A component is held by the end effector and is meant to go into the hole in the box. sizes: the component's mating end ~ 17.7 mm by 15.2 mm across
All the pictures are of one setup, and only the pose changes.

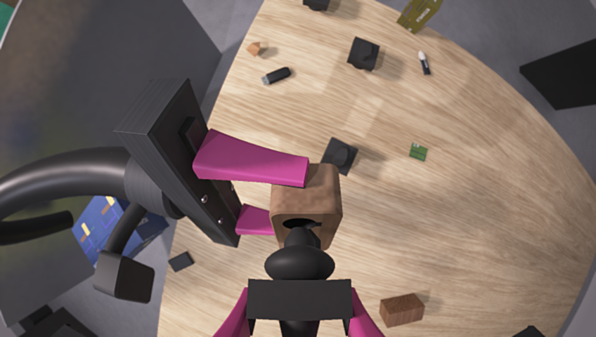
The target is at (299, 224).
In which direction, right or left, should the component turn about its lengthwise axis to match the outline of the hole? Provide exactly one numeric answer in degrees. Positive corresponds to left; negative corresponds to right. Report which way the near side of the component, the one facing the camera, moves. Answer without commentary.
0
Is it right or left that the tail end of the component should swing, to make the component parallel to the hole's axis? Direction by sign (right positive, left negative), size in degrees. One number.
0
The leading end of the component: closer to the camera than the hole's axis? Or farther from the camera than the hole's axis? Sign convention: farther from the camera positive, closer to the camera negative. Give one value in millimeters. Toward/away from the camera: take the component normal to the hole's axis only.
0
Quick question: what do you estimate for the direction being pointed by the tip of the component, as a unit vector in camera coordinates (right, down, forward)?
[0.01, -0.83, 0.56]
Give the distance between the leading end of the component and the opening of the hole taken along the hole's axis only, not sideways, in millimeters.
3 mm

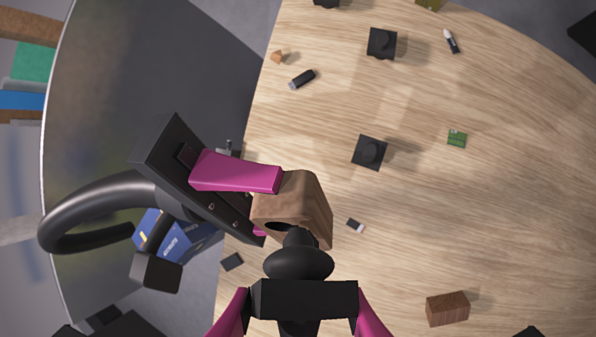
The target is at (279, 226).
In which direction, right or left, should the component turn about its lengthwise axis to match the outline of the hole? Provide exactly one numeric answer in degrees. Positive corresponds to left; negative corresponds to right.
33
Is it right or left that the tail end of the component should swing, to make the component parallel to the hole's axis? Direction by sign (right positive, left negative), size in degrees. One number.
-5
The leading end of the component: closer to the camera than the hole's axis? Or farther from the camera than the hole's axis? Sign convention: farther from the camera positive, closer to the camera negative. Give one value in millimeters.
-12
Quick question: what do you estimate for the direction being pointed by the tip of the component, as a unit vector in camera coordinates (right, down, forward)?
[0.01, -0.83, 0.56]
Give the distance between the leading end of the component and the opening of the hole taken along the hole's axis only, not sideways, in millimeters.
4 mm

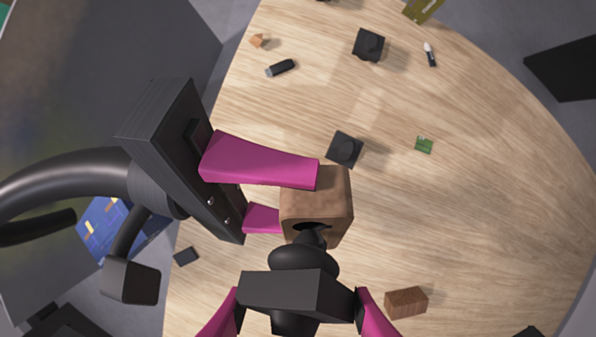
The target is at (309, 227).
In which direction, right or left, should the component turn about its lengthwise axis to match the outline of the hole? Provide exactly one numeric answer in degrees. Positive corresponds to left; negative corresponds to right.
-31
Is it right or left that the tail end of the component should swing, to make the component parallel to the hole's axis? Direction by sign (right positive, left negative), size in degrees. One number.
8
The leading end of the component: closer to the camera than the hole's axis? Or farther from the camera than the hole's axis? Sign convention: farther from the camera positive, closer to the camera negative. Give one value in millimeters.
7
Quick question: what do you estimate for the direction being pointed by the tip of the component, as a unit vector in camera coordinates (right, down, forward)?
[0.15, -0.73, 0.66]
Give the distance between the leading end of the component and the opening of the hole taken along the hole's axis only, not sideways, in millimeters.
1 mm

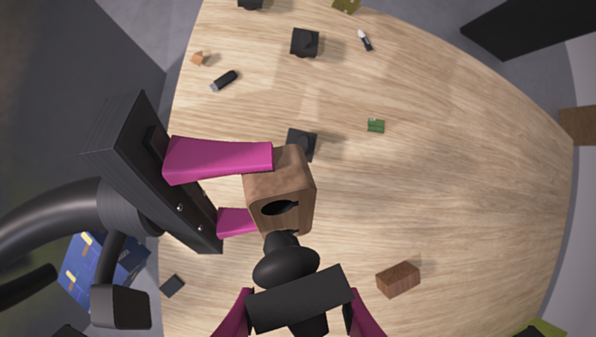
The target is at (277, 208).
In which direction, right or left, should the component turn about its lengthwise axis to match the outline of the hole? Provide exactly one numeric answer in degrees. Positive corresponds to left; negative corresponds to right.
0
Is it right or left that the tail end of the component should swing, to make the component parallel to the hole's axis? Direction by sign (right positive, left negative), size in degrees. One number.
-6
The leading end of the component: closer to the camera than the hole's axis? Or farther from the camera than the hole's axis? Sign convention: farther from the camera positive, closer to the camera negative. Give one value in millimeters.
3
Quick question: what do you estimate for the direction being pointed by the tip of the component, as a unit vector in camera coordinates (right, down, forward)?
[-0.35, -0.77, 0.53]
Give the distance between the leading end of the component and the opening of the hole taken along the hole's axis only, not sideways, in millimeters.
12 mm

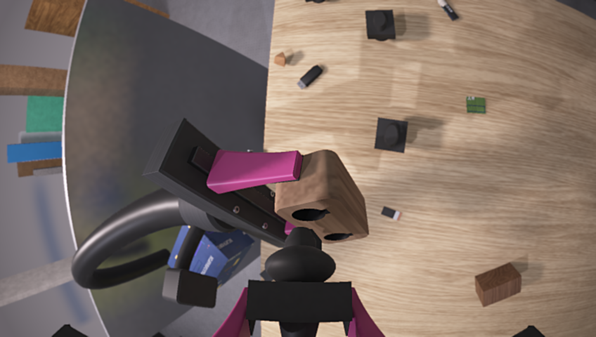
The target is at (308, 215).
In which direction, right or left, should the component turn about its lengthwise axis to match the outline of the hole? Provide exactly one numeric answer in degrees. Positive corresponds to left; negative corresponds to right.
27
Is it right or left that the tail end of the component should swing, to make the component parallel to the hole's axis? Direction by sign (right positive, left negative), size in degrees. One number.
1
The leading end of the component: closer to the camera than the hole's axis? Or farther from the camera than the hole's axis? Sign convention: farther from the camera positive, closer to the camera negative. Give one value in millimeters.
-2
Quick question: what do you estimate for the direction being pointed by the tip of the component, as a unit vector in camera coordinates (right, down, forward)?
[0.03, -0.85, 0.53]
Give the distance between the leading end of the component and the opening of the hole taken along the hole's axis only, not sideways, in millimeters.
8 mm

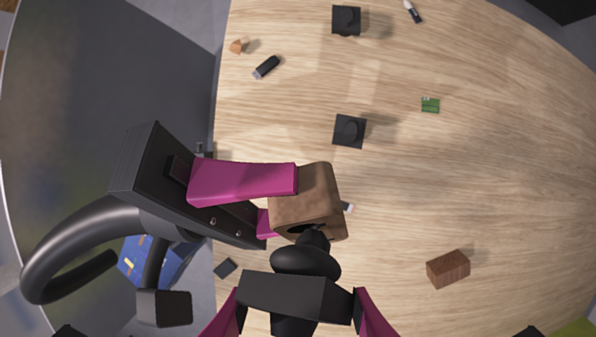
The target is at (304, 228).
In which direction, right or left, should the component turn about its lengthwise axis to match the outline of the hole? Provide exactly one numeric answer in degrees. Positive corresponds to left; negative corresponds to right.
-14
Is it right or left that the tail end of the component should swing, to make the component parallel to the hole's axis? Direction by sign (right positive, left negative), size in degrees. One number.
19
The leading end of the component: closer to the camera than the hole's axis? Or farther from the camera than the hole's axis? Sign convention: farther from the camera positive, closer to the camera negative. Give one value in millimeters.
3
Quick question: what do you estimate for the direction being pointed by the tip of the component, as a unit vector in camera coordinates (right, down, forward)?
[0.20, -0.78, 0.60]
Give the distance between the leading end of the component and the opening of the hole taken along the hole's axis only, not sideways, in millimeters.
2 mm

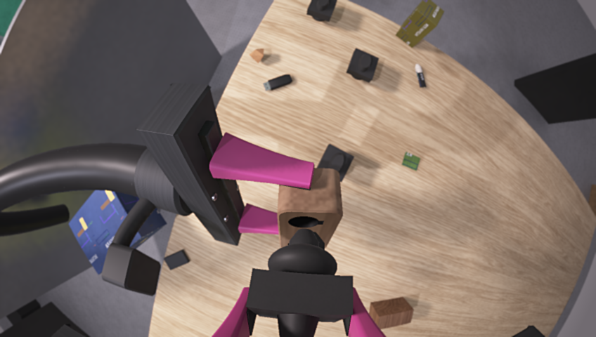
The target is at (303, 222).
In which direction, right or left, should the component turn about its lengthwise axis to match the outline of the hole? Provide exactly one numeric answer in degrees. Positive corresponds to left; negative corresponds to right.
-1
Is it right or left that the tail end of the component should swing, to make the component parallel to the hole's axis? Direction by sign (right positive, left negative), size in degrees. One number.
4
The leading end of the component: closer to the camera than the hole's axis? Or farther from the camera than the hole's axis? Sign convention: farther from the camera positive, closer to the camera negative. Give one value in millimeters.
-8
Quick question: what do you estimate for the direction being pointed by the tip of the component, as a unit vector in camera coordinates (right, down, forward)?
[0.09, -0.75, 0.65]
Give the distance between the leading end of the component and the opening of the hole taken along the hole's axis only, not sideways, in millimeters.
9 mm
